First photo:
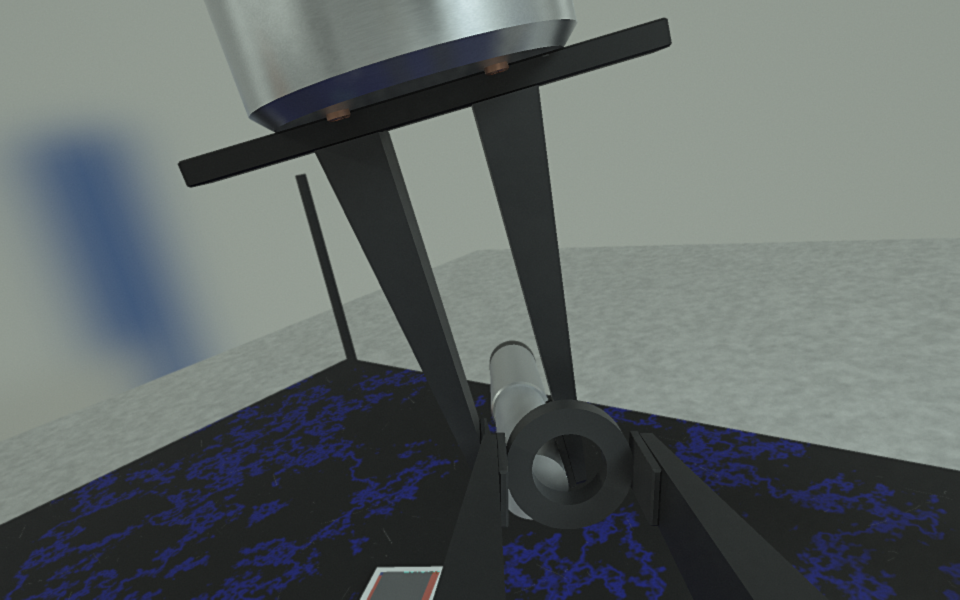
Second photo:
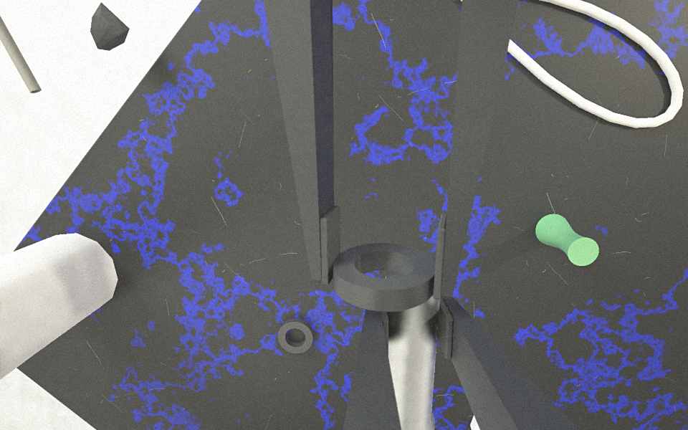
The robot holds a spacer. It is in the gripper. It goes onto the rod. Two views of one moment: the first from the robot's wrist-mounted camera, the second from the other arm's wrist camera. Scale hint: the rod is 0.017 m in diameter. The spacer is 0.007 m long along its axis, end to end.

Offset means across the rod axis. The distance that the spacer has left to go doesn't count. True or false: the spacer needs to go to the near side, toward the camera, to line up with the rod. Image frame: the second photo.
False

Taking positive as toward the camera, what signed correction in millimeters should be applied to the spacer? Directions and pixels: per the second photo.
-6 mm

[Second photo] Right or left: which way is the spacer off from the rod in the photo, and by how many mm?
Left, 9 mm

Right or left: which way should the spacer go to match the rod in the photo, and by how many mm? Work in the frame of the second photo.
Right, 9 mm

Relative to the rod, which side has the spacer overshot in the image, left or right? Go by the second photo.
Left
